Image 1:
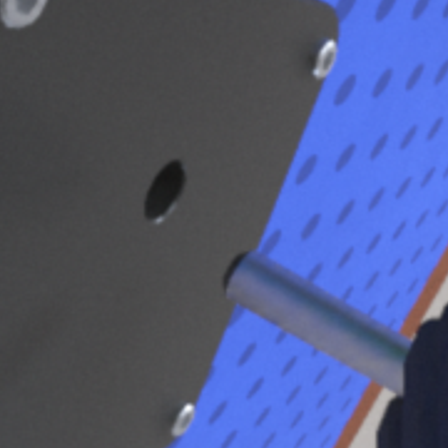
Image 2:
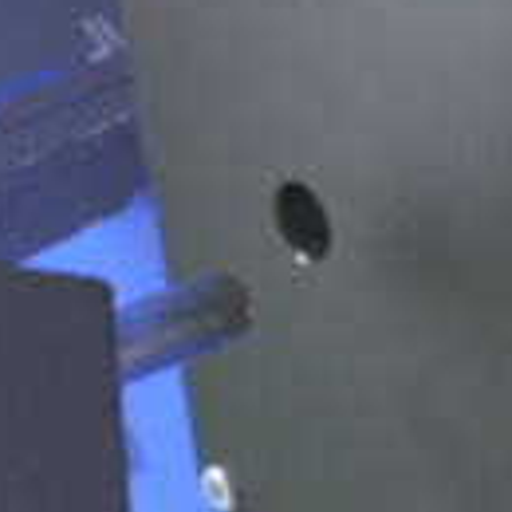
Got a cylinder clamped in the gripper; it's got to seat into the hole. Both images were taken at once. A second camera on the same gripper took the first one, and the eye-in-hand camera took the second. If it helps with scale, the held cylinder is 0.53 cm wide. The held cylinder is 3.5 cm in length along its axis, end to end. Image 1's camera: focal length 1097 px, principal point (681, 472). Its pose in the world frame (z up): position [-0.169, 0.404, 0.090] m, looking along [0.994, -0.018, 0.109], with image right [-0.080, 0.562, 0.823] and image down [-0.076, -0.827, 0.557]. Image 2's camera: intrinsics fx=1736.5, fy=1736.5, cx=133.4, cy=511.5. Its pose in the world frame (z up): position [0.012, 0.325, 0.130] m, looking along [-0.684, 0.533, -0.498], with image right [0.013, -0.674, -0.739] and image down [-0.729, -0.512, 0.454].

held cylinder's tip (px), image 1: (232, 268)
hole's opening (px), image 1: (165, 191)
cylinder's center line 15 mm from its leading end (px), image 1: (376, 351)
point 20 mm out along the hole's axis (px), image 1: (359, 292)
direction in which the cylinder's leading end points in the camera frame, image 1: [-0.85, -0.50, -0.19]
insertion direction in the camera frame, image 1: [-0.88, -0.46, -0.08]
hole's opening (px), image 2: (301, 222)
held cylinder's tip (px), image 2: (235, 301)
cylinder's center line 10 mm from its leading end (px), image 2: (126, 344)
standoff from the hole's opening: 9.0 mm
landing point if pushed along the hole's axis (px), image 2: (331, 256)
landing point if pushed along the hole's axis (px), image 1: (144, 223)

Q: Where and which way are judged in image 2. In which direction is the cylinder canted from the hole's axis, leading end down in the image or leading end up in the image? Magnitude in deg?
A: down, 2°

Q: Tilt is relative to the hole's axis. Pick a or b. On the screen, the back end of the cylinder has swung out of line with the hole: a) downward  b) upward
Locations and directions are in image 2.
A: b

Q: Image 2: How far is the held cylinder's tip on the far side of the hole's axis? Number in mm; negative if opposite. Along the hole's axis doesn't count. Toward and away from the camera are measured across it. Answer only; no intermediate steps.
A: -1.8

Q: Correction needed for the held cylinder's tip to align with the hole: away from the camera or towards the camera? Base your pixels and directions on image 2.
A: away

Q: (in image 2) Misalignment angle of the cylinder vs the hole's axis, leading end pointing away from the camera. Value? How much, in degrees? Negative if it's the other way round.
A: +6

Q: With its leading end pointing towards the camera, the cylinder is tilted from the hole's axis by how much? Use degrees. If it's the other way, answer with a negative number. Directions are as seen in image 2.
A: -6

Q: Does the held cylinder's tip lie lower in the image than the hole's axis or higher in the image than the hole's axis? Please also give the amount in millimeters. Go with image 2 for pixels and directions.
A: lower, 3.2 mm

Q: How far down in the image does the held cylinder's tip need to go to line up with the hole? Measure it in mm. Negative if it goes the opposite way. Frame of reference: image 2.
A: -3.2

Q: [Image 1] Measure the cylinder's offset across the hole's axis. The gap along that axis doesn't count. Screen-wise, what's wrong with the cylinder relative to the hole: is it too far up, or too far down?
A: It's too far down on the screen.

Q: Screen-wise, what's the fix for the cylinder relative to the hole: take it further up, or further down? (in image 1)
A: Take it further up on the screen.

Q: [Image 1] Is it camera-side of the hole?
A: Yes.

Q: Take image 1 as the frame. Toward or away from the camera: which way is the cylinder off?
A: Toward the camera
